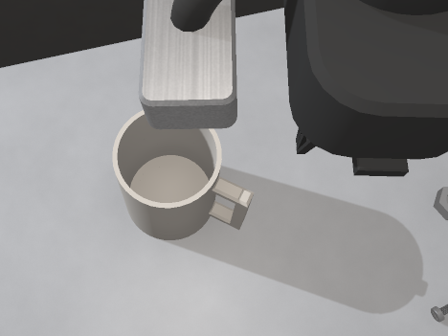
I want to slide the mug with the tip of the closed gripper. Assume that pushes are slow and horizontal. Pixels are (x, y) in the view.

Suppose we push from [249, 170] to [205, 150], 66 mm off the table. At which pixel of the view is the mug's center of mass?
[176, 182]

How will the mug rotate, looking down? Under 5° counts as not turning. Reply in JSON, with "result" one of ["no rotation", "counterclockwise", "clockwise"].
{"result": "counterclockwise"}
